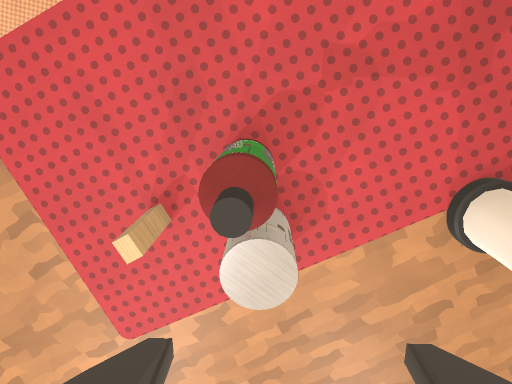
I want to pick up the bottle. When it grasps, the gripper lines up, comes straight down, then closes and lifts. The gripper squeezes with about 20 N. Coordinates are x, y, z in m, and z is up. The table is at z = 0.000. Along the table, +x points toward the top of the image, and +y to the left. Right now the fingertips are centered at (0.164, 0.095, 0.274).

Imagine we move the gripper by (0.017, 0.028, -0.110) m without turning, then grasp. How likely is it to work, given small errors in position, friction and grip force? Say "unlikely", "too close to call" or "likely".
likely
